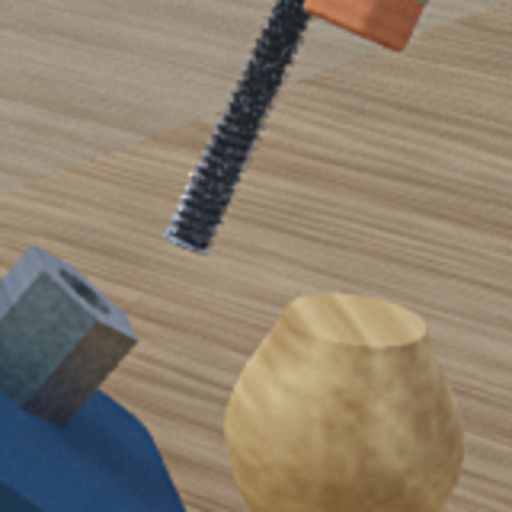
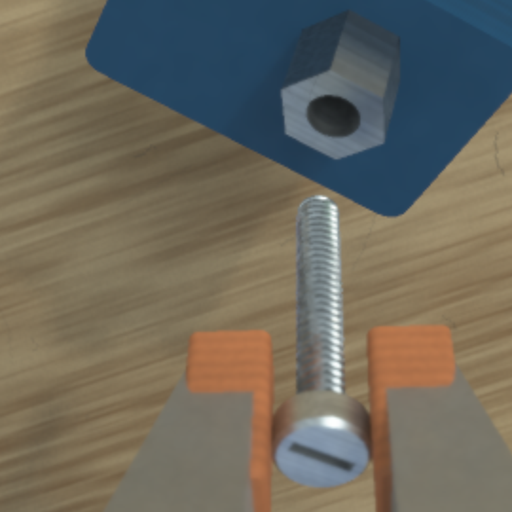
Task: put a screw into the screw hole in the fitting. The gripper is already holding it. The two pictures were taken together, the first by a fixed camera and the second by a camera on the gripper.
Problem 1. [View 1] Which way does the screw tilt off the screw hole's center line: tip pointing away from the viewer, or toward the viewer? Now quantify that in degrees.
toward, 1 degree

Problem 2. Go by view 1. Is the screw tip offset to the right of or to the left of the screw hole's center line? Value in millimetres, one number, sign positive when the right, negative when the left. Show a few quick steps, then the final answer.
Tip at (185, 246), screw hole at (84, 291)
Gap along the axis ≈ 9.1 mm
Pushed straight in, it lands at (126, 314)
Its miss has a component of 46.3 px to the right
Scale that way ≈ 10.46 px/mm
Offset = 46.3 / 10.46 = 4.4 mm
So: 4.4

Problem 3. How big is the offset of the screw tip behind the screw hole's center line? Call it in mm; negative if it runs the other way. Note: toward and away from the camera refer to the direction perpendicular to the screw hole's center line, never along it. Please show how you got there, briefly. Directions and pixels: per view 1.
View 1: tip at (185, 246), screw hole at (84, 291)
View 2: tip at (317, 211), screw hole at (333, 116)
Let g be the gap along the axis, d the offset away from view 1's camera, and s the offset to the right in view 1
s ≈ 4.4 mm
In view 1 it looks 9.8 mm out along the axis: 0.98 g + 0.18 d = 9.8
In view 2 it looks 1.5 mm across the axis (right is positive): 0.8 d - 0.6 s = 1.5
Solving: g = 9.0 mm, d = 5.2 mm
So: 5.2
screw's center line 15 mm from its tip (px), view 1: (249, 107)
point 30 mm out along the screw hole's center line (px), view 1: (287, 55)
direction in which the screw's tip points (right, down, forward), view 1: [-0.40, 0.91, 0.09]
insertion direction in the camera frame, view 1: [-0.62, 0.77, 0.17]
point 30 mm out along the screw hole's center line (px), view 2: (274, 310)
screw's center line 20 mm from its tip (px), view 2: (319, 325)
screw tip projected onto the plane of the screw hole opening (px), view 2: (333, 158)
